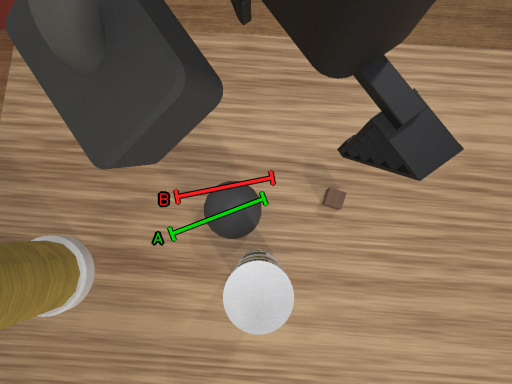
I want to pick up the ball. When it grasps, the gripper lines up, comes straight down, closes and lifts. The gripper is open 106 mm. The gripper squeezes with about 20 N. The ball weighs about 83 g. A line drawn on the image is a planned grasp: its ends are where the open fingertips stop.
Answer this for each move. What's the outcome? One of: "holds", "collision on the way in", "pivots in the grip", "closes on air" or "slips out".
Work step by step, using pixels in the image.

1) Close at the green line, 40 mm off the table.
Open fingertips: (171, 233) and (263, 198)
Way in: clear.
The fingers overlap it by 24 mm from their tips.
Width at the pads: 61 mm
Once gripped, the pads press on it about 10° from head-on.
Weight: about 83 g
Center of mass: (232, 209), 3 mm horizontally from the middle of where it's gripped
The pads can hold that.
Answer: holds
